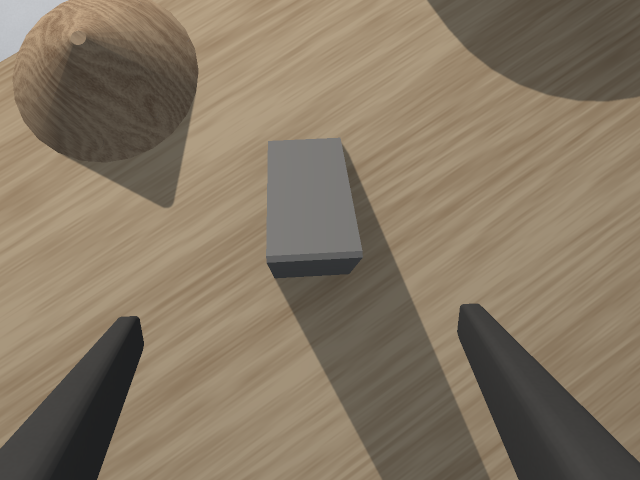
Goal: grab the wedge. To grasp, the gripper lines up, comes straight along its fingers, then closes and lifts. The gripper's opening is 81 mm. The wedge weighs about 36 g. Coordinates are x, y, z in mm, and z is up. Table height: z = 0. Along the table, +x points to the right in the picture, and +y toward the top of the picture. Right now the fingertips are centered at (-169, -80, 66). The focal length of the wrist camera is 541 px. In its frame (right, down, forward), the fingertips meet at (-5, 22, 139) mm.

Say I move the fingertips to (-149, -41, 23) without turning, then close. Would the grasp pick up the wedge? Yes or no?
Yes

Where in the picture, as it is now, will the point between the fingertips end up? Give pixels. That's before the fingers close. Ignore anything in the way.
(360, 212)

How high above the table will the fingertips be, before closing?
23 mm
